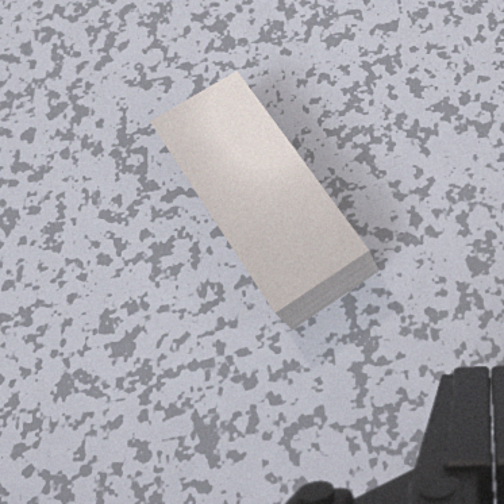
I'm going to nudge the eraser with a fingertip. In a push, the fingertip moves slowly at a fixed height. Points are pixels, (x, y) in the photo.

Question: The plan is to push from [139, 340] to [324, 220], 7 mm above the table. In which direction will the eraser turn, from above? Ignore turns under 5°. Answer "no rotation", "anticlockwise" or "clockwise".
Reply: anticlockwise
